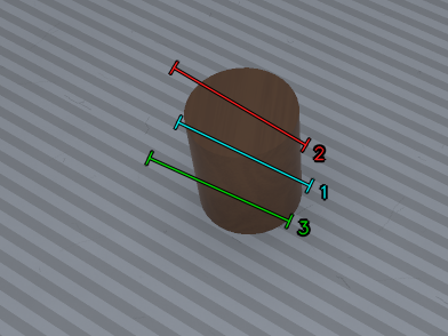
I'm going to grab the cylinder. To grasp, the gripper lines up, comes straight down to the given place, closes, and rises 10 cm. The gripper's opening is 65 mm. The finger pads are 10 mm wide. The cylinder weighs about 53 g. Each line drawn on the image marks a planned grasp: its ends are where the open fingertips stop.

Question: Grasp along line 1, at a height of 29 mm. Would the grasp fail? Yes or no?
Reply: No
